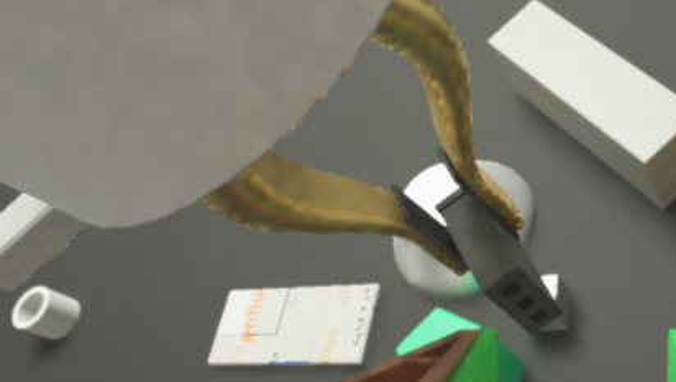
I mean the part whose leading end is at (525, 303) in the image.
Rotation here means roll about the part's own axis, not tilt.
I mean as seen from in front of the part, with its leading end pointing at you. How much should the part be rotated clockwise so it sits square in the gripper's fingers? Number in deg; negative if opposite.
-4
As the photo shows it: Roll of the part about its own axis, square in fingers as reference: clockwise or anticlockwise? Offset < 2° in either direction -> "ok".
Clockwise
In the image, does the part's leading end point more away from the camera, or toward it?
Toward
